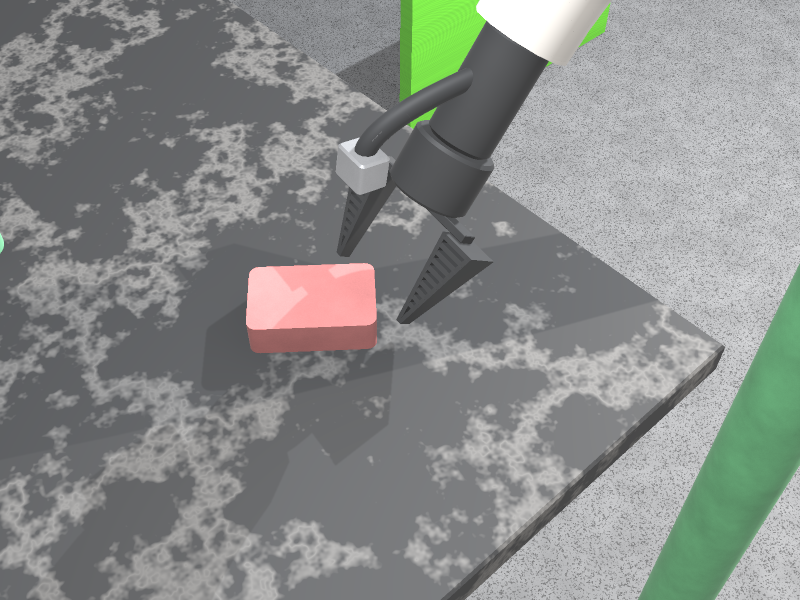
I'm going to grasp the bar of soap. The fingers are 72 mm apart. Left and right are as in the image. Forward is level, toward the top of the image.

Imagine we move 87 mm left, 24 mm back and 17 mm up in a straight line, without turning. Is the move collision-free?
No
